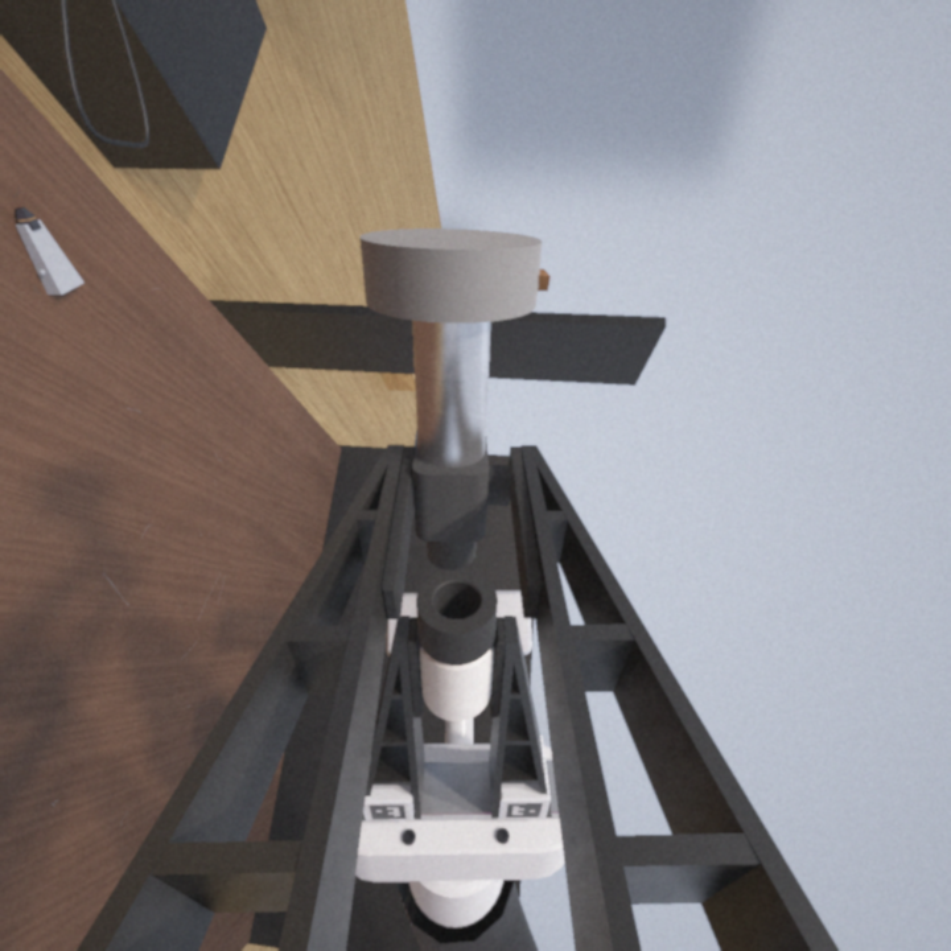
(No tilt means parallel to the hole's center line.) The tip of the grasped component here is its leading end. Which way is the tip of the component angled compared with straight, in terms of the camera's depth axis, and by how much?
Toward the camera, 4°
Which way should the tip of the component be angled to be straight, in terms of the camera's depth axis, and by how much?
Away from the camera, 4°
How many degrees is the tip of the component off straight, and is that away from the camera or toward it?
4°, toward the camera
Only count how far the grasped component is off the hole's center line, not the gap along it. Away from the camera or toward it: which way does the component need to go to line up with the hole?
toward
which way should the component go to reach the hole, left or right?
right
